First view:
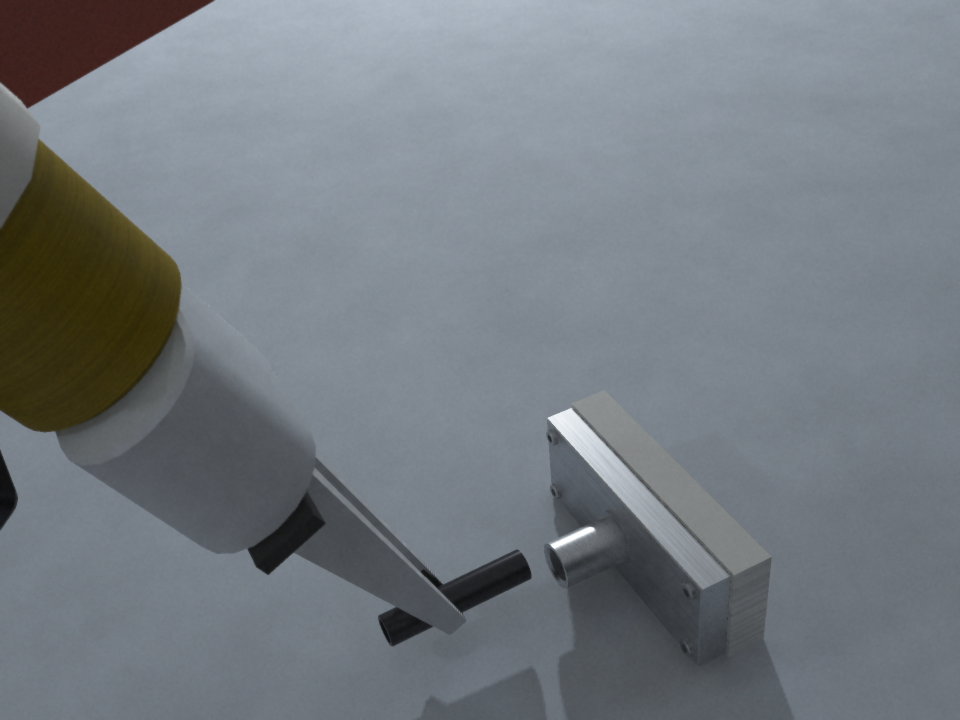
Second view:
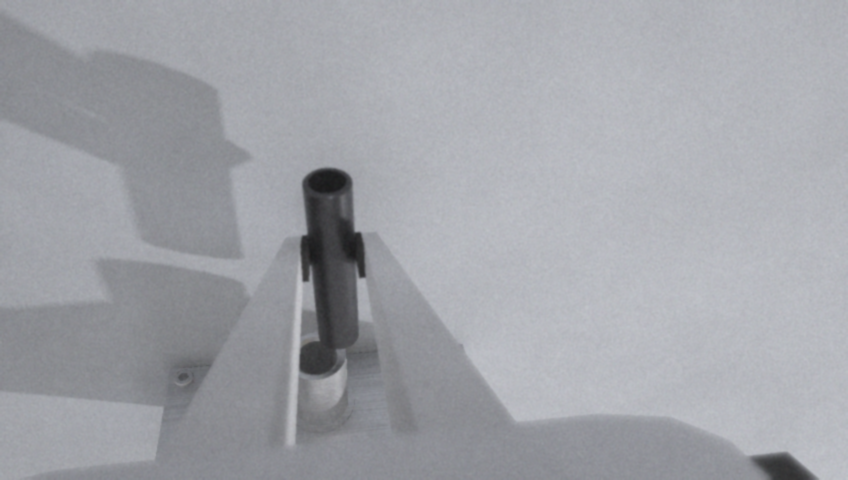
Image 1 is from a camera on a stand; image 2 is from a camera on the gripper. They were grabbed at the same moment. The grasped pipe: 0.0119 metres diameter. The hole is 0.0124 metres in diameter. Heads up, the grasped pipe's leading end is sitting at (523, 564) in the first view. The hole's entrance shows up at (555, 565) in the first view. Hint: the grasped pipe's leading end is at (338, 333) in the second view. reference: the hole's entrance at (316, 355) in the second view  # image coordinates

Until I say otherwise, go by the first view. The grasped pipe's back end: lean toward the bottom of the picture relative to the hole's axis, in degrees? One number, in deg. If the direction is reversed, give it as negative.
1
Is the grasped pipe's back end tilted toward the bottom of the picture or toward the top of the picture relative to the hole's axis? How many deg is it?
Down, 1 deg
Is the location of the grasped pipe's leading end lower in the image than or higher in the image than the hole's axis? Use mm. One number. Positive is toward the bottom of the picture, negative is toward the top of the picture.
-5.3
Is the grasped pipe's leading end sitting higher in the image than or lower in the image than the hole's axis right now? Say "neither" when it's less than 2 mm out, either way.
Higher
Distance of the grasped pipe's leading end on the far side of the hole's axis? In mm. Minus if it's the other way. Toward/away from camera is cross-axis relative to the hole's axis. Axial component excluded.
4.5
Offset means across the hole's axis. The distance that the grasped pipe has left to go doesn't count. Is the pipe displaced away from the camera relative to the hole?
Yes
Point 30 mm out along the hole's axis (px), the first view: (482, 599)
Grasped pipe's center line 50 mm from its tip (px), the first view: (399, 624)
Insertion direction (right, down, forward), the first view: [0.89, -0.34, 0.31]
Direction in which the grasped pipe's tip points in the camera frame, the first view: [0.88, -0.36, 0.31]
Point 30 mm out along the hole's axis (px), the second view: (309, 288)
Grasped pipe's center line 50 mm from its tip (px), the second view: (328, 200)
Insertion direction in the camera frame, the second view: [-0.05, 0.72, 0.69]
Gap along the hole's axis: 9.6 mm
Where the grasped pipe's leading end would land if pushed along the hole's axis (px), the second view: (339, 353)
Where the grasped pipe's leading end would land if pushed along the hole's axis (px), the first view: (546, 553)
